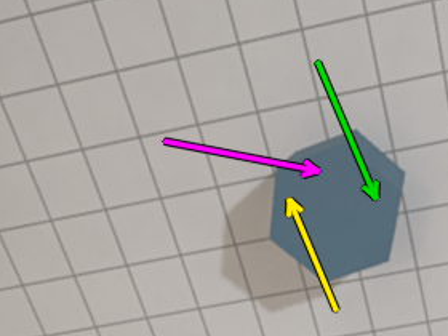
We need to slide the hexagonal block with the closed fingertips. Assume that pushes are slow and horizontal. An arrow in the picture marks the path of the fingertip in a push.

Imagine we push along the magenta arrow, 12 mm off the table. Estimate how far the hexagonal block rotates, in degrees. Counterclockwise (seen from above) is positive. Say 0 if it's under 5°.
-7
